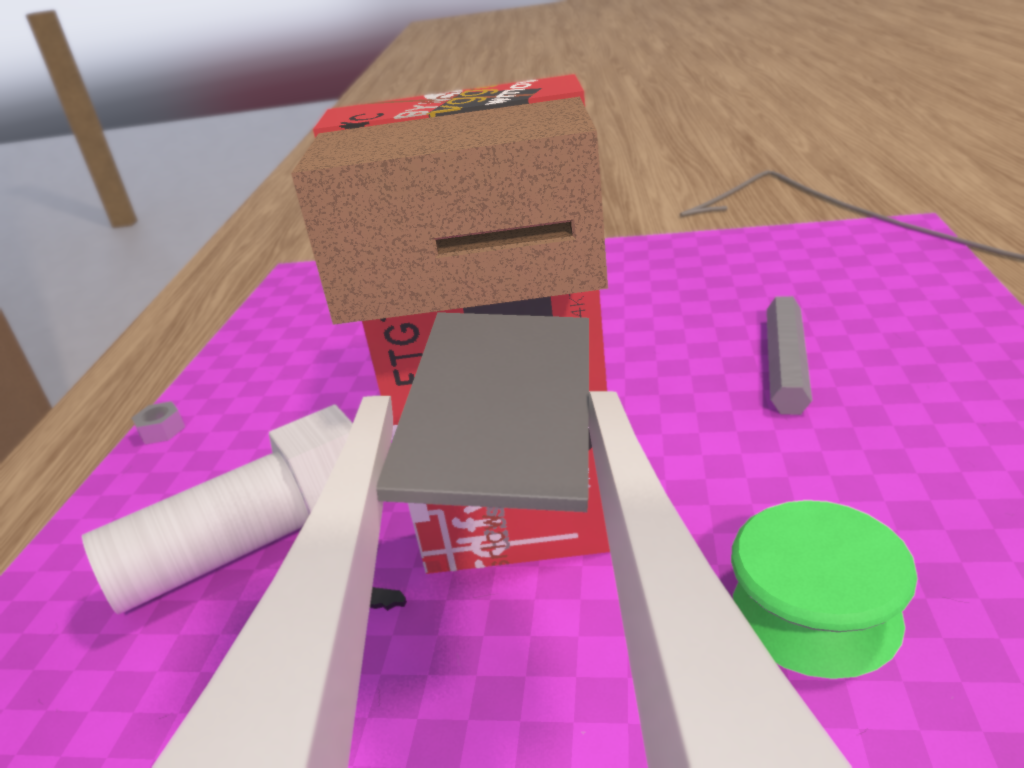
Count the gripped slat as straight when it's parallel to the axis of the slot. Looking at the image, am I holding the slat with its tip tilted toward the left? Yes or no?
No
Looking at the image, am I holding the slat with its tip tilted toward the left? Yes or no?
No
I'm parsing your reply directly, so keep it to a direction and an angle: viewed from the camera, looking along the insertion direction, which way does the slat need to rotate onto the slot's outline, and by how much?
counterclockwise 7.2°
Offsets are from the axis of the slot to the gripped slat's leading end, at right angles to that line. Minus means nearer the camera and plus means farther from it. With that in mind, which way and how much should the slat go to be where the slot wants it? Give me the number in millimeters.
-6 mm
